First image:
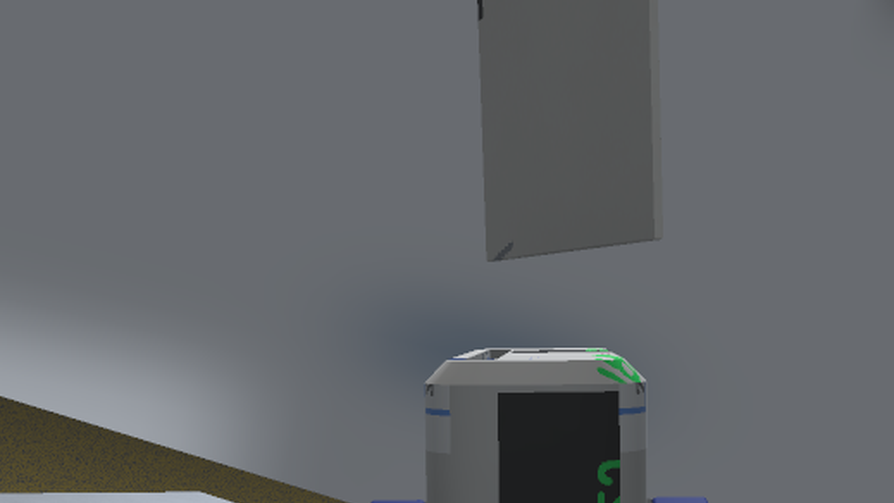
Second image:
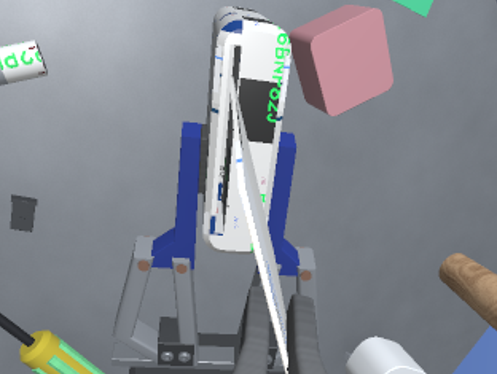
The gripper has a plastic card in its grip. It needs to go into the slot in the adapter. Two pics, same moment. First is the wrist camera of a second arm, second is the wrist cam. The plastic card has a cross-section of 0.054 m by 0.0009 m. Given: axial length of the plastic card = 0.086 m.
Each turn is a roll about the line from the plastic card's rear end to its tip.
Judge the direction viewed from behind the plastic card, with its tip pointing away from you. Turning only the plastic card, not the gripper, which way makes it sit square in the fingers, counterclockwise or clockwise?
clockwise
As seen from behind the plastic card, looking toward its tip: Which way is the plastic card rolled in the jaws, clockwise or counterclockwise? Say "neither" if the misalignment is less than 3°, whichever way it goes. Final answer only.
counterclockwise
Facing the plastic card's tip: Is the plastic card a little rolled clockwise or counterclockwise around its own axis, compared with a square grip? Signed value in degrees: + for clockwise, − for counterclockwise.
24.9
